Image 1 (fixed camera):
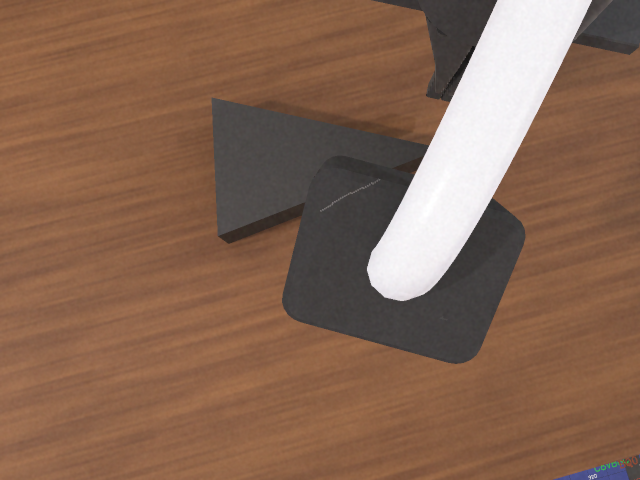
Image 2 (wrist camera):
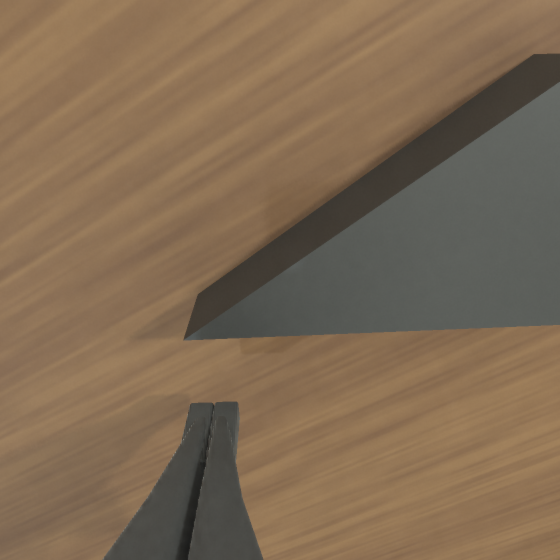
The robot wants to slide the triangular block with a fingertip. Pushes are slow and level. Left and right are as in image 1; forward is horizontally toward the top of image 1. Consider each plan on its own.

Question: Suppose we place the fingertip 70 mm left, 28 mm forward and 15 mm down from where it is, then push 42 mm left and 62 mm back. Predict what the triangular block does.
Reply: It slides, and turns counterclockwise by about 35° (seen from above).

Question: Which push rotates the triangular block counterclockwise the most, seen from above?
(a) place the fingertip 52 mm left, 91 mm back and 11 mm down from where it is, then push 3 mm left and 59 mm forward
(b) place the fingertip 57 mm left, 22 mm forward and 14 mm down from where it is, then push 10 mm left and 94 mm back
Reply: (a)

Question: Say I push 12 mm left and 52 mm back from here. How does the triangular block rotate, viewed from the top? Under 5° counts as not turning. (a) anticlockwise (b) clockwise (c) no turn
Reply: b

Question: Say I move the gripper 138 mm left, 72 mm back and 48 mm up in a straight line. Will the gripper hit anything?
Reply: No

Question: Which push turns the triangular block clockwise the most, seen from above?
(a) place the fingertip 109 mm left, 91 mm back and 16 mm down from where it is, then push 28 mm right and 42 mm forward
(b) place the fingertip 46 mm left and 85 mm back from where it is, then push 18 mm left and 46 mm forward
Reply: (a)

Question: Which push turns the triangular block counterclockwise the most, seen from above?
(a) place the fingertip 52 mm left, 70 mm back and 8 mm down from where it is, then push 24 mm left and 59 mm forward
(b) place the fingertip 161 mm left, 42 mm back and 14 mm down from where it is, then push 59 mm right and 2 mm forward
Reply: (a)
